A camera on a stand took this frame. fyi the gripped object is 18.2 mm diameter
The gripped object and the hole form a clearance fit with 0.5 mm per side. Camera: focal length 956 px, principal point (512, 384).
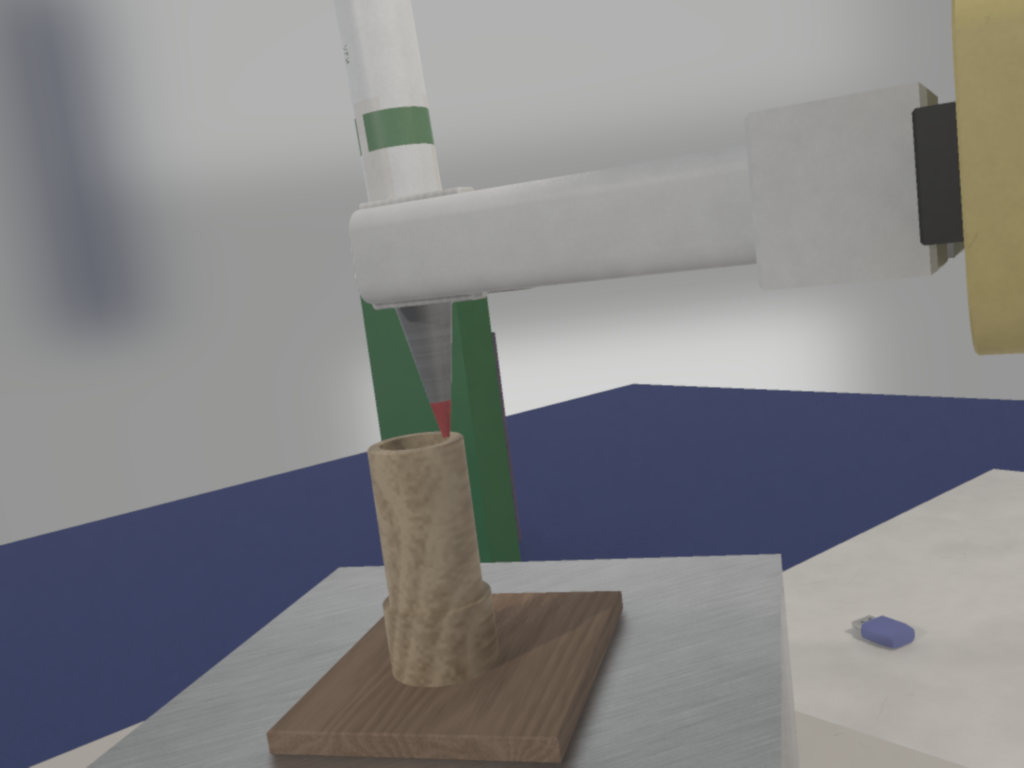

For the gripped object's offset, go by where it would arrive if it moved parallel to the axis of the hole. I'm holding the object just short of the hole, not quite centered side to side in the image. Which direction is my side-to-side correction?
Leftward.
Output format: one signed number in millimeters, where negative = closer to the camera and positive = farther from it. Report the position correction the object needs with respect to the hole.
13.0
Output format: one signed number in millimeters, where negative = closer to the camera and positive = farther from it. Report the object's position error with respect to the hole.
-13.0
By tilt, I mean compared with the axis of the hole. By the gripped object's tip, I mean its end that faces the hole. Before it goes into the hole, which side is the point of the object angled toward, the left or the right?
It's angled toward the right.
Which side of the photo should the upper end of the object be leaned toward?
The right.
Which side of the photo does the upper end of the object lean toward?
The left.
